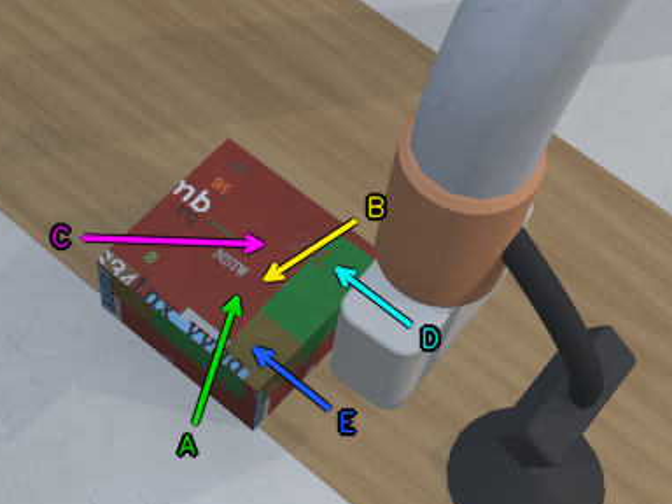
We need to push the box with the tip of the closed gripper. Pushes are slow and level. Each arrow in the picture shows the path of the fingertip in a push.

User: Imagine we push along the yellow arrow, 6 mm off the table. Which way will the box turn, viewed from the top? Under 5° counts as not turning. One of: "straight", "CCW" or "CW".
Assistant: straight
